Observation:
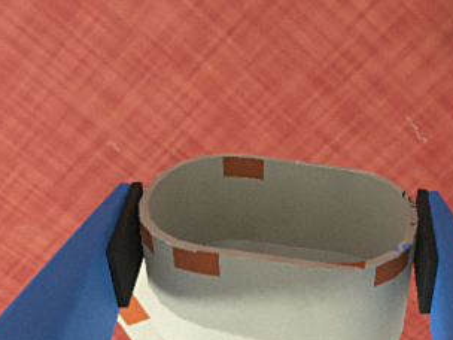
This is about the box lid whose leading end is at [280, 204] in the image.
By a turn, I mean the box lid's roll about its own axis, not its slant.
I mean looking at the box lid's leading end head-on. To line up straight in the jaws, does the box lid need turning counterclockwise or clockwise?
counterclockwise
